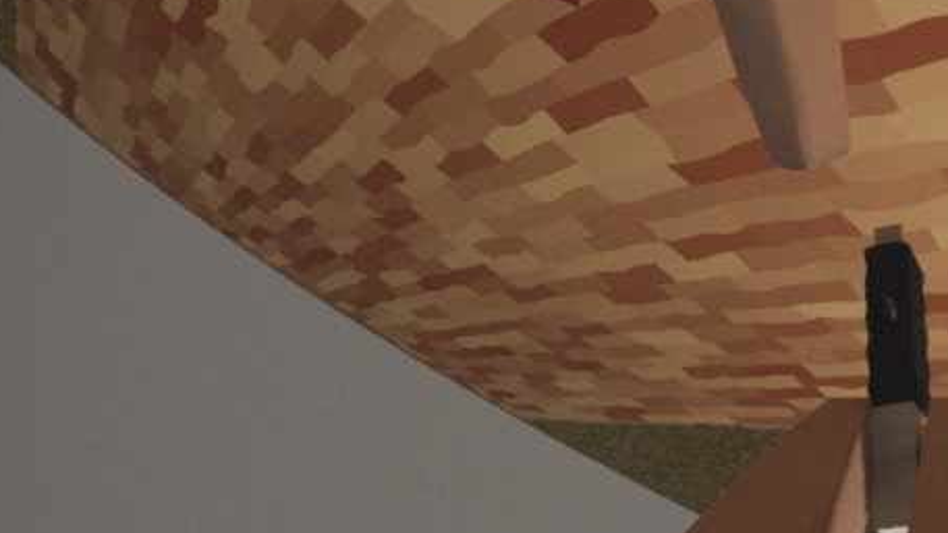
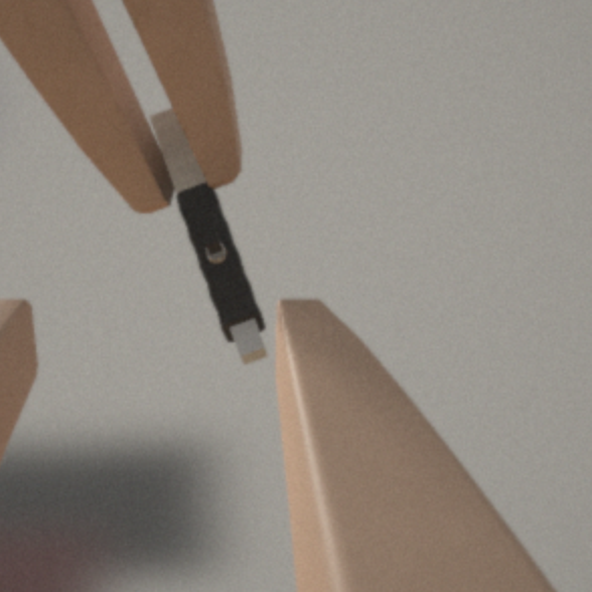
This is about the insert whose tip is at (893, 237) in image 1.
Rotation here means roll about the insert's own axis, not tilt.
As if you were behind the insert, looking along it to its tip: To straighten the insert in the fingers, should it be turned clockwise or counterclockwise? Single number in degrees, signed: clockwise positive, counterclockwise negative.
11
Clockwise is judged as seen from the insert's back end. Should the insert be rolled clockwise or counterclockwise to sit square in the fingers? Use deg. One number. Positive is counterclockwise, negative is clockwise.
-11
